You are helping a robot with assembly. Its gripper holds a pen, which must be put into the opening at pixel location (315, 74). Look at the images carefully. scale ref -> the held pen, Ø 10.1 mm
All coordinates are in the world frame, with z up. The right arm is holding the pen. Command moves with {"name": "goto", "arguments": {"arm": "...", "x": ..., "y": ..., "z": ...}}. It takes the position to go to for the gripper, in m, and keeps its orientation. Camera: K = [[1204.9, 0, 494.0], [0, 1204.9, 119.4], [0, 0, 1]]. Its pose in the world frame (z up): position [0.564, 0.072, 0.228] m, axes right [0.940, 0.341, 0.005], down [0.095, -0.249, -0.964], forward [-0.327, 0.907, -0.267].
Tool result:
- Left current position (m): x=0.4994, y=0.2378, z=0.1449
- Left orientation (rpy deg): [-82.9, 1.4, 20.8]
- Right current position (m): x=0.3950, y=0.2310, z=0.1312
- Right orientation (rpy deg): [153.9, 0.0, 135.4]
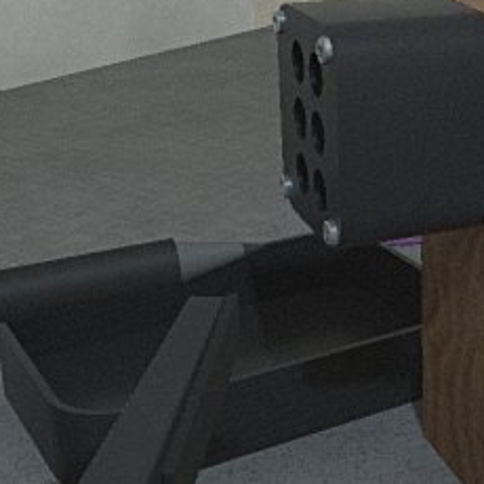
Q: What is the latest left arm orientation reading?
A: [-82.9, 1.4, 20.8]
